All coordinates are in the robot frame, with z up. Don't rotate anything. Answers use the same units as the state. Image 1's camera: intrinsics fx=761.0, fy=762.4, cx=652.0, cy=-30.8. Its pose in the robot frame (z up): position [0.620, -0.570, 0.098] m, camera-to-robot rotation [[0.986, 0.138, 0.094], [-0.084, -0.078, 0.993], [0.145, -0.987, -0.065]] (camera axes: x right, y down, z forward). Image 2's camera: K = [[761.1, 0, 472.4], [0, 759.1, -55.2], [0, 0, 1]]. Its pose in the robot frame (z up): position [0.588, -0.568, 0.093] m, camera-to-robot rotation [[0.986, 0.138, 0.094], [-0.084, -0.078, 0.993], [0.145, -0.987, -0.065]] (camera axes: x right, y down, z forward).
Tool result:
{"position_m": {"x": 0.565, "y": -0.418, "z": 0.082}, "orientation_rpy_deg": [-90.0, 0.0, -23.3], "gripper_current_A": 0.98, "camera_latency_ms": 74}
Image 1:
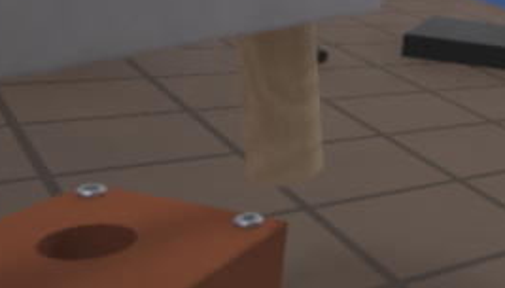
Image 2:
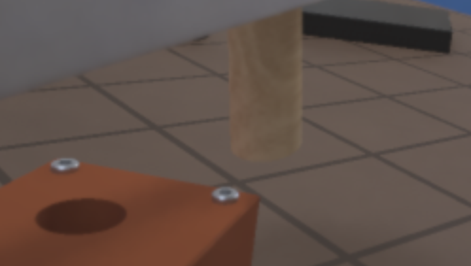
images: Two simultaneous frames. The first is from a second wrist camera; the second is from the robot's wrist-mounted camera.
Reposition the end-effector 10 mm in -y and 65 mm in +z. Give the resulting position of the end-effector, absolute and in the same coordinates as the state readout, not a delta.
{"x": 0.565, "y": -0.428, "z": 0.147}

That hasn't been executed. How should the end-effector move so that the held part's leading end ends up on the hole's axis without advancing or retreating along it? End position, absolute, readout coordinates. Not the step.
{"x": 0.535, "y": -0.427, "z": 0.082}
